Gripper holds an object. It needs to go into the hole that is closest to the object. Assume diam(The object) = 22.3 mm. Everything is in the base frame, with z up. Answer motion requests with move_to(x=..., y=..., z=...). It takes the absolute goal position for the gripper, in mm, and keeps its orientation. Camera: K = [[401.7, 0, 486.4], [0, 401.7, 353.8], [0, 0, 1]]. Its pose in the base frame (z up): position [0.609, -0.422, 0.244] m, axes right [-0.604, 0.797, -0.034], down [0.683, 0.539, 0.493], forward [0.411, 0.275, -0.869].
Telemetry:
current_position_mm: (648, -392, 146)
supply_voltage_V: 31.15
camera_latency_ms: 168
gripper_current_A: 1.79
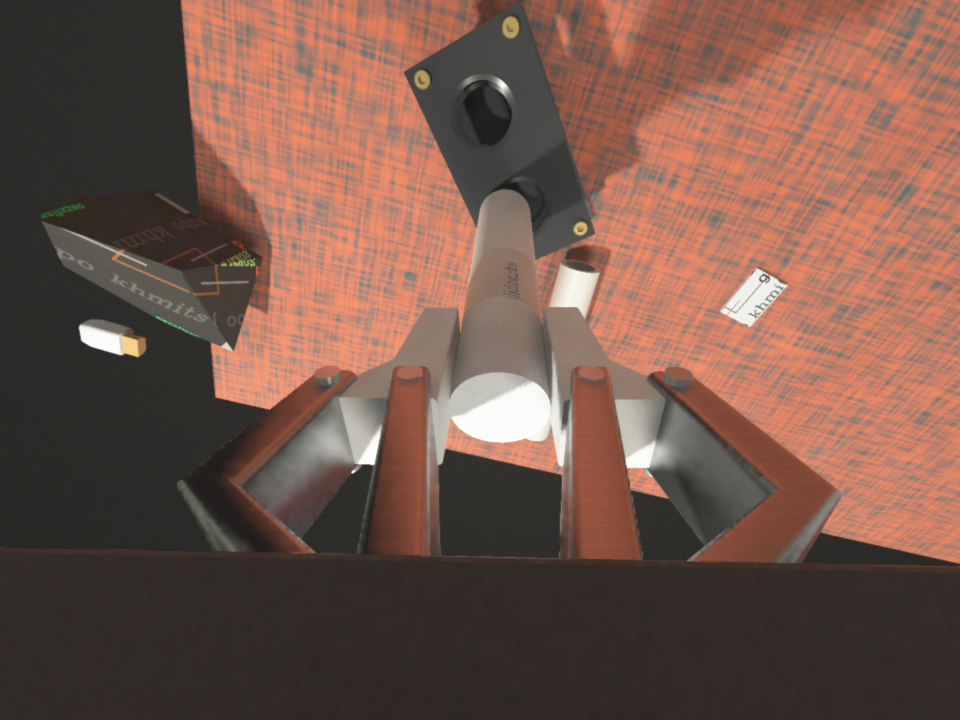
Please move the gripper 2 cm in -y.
move_to(x=648, y=-412, z=146)
